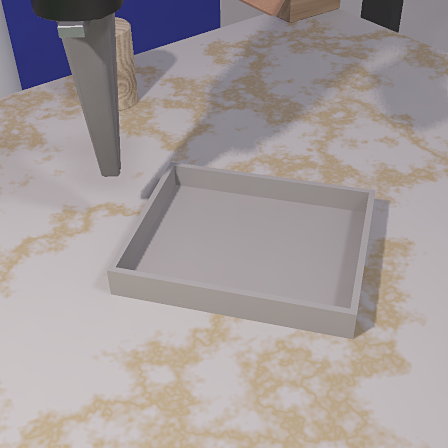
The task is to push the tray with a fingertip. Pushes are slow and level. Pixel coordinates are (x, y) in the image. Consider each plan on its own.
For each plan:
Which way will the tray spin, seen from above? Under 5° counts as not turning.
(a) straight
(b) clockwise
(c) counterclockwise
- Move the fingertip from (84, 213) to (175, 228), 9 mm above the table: a
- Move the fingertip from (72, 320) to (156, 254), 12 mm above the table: b
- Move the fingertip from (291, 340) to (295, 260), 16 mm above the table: c
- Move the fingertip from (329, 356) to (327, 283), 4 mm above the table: c
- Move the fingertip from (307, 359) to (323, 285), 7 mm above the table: c
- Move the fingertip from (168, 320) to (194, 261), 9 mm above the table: b
